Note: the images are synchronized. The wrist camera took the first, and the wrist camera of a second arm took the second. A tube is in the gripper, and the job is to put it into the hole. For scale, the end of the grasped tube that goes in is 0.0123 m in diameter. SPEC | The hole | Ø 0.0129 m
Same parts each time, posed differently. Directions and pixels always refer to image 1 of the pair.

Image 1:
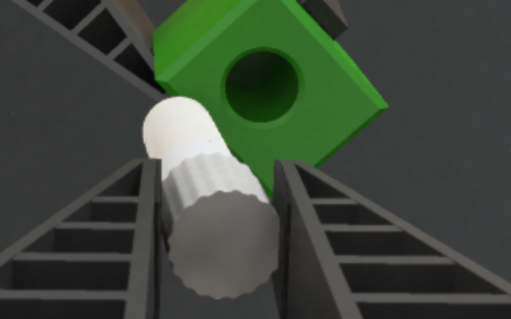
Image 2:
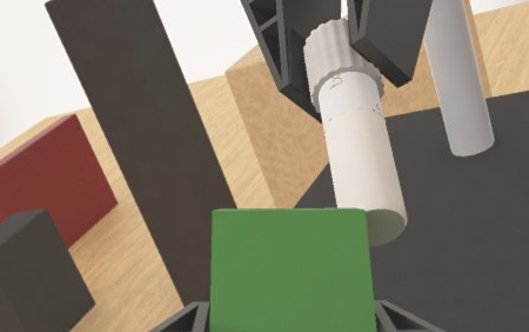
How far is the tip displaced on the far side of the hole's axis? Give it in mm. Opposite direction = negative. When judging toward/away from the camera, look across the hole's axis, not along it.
3.2
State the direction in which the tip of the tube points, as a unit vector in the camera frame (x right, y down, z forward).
[-0.13, -0.30, 0.94]

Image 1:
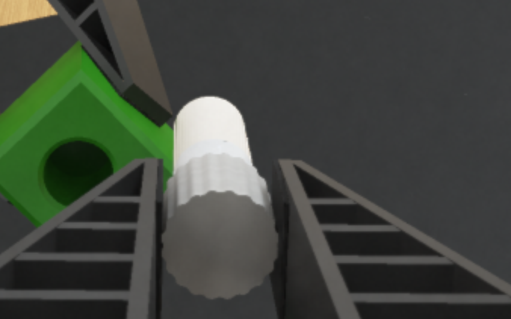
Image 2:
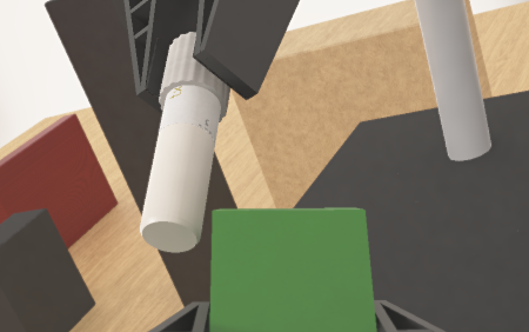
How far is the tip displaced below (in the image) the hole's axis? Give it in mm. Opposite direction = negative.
-10.2
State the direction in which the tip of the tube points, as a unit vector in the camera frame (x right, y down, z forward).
[0.00, -0.31, 0.95]

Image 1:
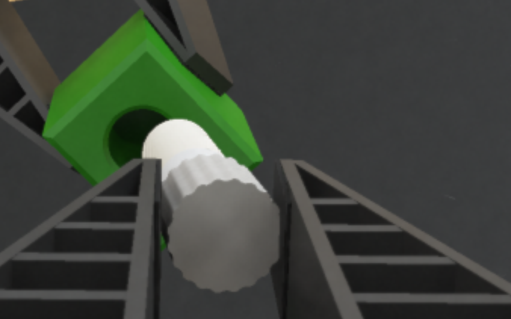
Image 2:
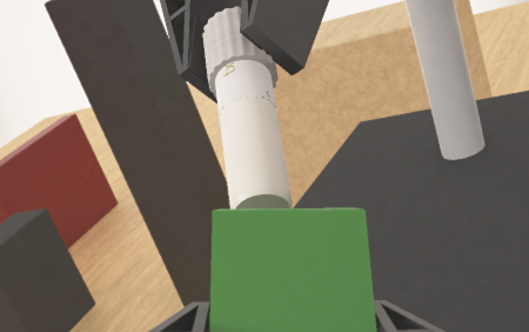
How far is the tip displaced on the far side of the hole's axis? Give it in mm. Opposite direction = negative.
-0.6
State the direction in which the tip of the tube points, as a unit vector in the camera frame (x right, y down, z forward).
[-0.13, -0.20, 0.97]

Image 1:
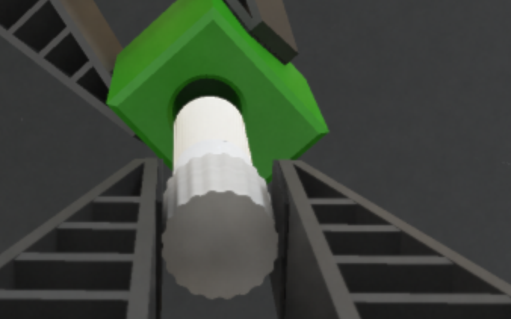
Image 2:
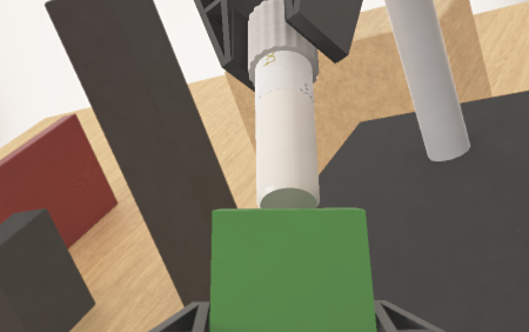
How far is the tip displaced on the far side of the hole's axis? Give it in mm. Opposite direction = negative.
0.0
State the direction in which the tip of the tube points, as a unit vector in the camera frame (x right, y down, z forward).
[0.00, -0.31, 0.95]
